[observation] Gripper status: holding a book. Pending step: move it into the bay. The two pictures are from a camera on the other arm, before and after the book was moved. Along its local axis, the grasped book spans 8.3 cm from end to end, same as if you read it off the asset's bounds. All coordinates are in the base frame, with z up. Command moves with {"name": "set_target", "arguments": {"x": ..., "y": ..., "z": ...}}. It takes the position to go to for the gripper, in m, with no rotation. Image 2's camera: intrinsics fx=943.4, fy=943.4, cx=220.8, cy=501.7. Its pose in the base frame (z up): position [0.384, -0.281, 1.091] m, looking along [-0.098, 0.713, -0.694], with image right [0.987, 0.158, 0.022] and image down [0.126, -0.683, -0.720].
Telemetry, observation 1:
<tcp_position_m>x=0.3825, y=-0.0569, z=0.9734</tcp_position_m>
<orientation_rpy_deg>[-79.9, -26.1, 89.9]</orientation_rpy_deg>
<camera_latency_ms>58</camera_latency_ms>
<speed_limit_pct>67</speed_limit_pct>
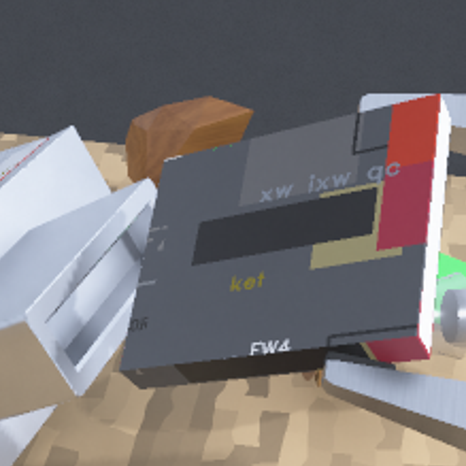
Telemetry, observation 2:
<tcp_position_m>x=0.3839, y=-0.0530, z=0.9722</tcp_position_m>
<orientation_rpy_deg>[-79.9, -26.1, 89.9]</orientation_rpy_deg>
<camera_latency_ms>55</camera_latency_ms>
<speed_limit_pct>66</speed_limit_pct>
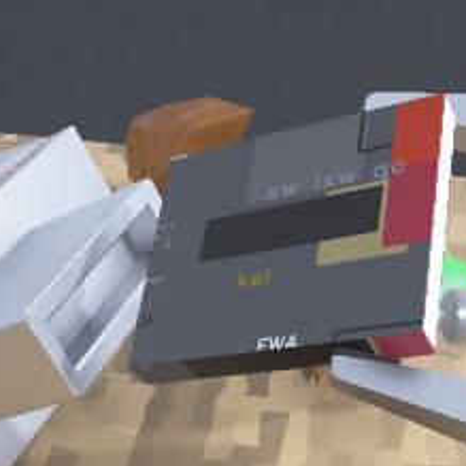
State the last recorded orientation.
[-79.9, -26.1, 89.9]
